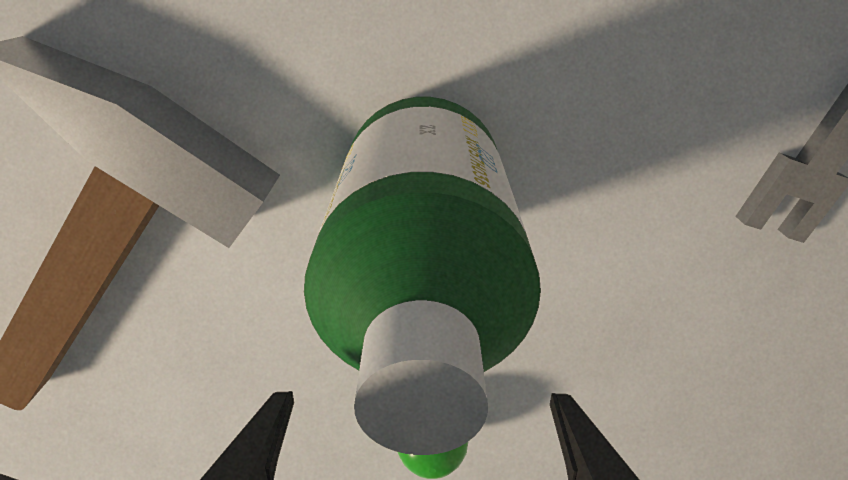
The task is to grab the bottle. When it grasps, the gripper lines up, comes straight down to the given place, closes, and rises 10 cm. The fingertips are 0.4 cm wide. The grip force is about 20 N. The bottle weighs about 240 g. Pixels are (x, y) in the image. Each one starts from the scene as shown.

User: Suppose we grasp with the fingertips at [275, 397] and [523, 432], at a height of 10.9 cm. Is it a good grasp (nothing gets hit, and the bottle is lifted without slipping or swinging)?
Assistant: No.

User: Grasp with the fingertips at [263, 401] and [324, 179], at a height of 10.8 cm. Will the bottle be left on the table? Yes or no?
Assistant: Yes

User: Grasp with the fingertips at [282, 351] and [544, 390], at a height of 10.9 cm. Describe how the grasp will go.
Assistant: It's held firmly, and lifts cleanly.

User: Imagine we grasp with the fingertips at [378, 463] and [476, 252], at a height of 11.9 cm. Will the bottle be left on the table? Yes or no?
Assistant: No

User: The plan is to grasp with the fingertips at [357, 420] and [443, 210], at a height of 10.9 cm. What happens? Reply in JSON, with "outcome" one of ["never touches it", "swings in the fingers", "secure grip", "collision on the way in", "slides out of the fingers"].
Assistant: {"outcome": "secure grip"}

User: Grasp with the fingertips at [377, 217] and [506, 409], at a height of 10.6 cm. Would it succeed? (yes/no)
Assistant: yes
